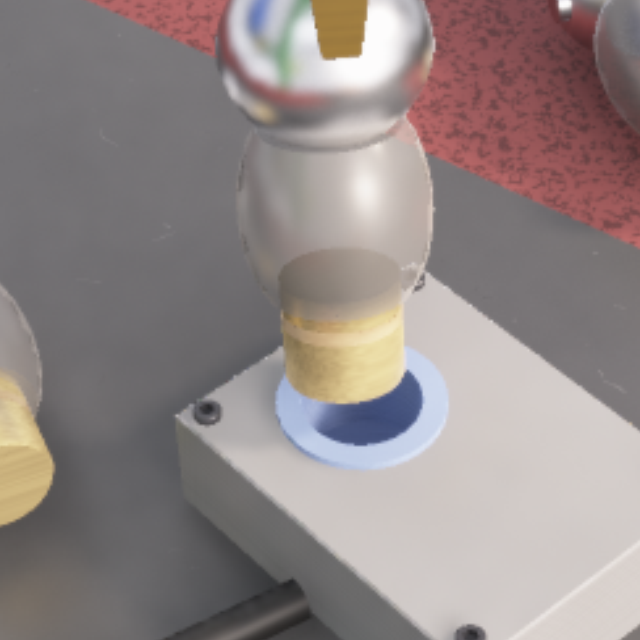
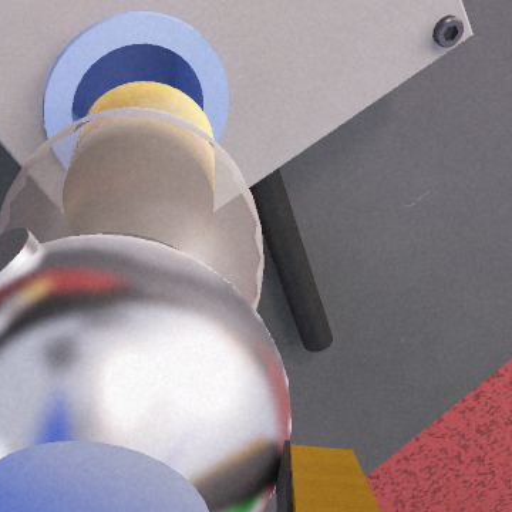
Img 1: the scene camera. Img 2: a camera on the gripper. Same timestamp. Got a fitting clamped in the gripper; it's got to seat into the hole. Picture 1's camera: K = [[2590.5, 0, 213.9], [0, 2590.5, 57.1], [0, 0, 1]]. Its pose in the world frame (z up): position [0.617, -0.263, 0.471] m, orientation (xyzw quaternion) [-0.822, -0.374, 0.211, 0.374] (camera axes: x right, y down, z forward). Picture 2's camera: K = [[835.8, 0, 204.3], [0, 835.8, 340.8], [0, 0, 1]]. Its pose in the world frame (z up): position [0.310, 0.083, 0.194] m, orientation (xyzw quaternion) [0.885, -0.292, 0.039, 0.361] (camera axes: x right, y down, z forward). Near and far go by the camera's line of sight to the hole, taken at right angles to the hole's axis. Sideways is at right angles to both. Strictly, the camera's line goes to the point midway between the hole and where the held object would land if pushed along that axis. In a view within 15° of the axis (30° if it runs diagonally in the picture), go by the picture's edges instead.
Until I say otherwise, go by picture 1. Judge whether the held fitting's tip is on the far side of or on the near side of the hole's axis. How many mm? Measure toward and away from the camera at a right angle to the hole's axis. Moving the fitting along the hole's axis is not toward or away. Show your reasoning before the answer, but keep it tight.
Picture 1: tip at [345, 374], hole at [361, 399]
Picture 2: tip at [147, 144], hole at [139, 110]
Let g be the gap along the axis, d the offset away from picture 1's camera, and s the offset to the right in picture 1
s ≈ -3.4 mm
In picture 1 it looks 5.8 mm out along the axis: 0.68 g + 0.73 d = 5.8
In picture 2 it looks 6.6 mm out along the axis: 0.45 g - 0.48 d - 0.75 s = 6.6
Solving: g = 8.8 mm, d = -0.2 mm
Final answer: near side, 0.2 mm

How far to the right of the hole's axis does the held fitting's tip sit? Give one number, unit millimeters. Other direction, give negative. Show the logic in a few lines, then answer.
Tip at [345, 374], hole at [361, 399]
Gap along the axis ≈ 8.7 mm
Pushed straight in, it lands at [347, 400]
Its miss has a component of 14.8 px left
Scale that way ≈ 4.34 px/mm
Offset = 14.8 / 4.34 = 3.4 mm
Final answer: -3.4

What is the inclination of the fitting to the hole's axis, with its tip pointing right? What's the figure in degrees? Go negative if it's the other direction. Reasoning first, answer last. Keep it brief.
Tip at [345, 374]
50 mm back along its center line: [332, 176]
If it were straight, that would be at [337, 214]
The difference has a component of 3.1 px left
At about 4.57 px/mm, that's 3.1 / 4.57 = 0.7 mm
Its tail end leans asin(0.7 / 50) = 1° that way, so its tip points right
Final answer: 1

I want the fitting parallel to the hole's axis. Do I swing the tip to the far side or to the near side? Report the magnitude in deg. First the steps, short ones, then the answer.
If it were straight, the fitting would be seen about 44° from end-on
It's seen about 61° from end-on
Its tail end leans 61 - 44 = 17° to the far side, so its tip points to the near side
Final answer: far side, 17°
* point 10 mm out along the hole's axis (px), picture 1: [360, 369]
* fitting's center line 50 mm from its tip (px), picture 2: [126, 280]
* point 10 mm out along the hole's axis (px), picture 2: [150, 131]
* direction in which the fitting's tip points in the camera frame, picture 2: [0.01, -0.62, 0.79]
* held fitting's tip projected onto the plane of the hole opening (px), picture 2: [138, 126]
